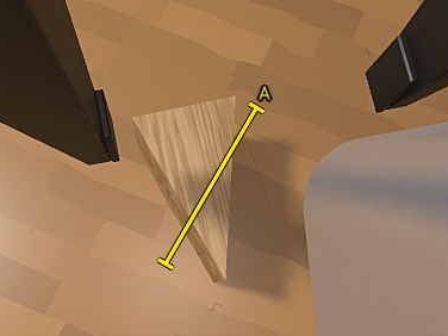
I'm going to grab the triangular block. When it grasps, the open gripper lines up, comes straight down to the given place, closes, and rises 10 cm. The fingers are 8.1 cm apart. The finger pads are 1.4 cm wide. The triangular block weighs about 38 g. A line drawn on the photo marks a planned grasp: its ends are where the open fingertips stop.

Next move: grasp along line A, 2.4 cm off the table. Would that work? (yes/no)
yes
